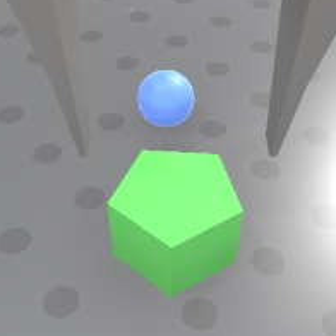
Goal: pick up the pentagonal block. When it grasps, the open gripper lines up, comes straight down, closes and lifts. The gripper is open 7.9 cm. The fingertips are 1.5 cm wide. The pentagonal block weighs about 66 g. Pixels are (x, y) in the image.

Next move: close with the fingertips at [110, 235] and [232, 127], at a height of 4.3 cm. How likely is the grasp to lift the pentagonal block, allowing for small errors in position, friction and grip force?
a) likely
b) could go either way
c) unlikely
c
